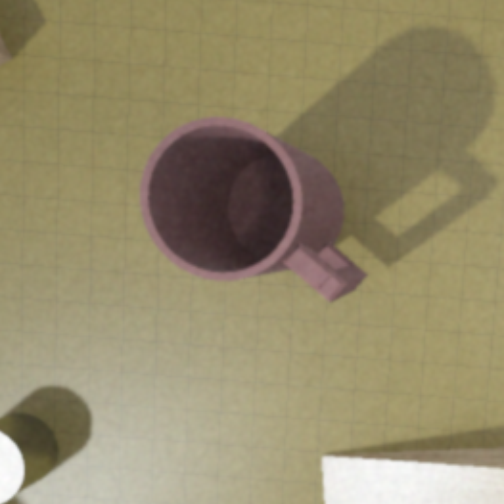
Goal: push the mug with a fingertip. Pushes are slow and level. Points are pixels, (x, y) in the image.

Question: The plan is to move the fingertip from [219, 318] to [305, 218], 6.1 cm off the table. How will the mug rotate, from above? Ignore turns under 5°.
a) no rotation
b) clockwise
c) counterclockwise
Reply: c
